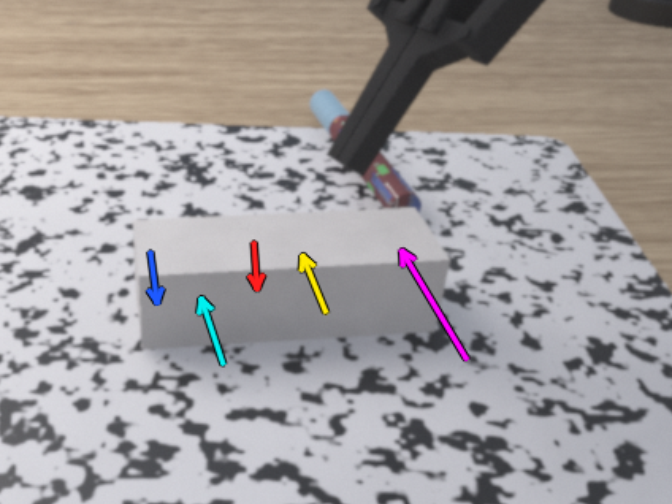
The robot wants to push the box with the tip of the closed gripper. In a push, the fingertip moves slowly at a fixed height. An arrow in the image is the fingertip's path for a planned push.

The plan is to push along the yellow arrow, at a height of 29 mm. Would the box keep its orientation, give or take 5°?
No
